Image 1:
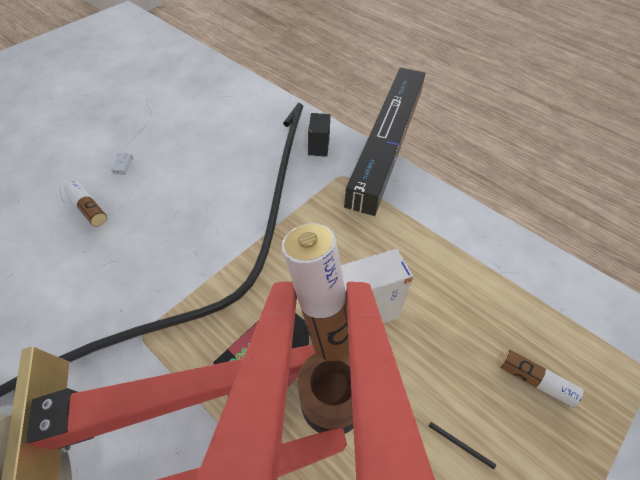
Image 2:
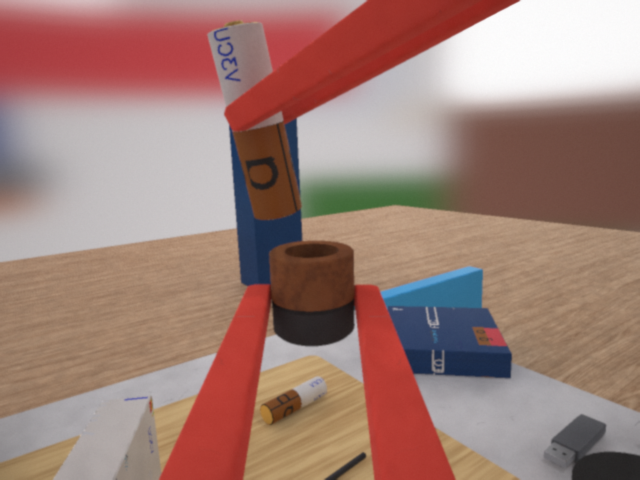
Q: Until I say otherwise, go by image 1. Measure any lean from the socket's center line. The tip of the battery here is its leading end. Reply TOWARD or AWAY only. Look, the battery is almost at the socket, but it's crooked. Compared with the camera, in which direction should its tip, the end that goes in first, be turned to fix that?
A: AWAY
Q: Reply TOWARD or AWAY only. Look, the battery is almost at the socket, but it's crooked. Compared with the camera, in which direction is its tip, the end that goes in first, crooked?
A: TOWARD
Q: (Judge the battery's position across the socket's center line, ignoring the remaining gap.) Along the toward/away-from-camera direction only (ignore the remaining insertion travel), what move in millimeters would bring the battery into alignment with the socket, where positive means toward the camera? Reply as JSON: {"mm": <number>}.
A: {"mm": 10}
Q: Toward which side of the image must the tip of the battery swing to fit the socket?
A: Left
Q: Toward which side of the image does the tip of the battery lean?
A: Right
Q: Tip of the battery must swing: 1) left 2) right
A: 1
